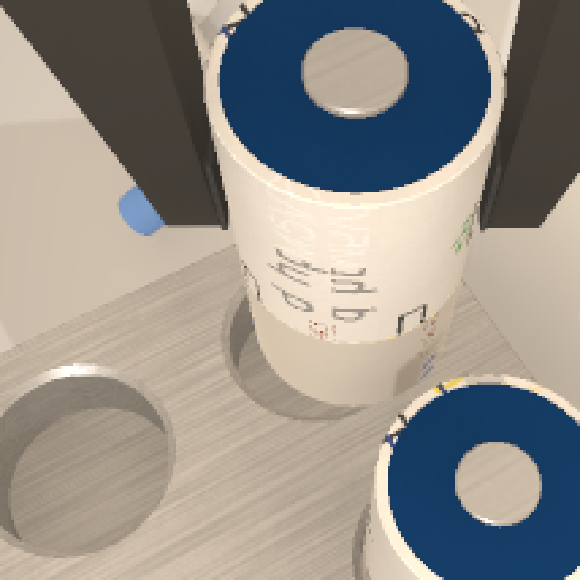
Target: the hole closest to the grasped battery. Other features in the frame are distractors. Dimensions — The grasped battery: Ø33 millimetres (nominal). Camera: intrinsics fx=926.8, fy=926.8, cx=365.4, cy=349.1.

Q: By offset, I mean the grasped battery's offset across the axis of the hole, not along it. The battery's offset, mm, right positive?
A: 7 mm
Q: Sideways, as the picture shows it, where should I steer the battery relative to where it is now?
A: Further left
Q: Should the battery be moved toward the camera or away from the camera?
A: away from the camera
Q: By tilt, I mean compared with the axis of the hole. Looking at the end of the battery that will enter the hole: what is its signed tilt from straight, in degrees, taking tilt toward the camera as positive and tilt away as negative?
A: -2°
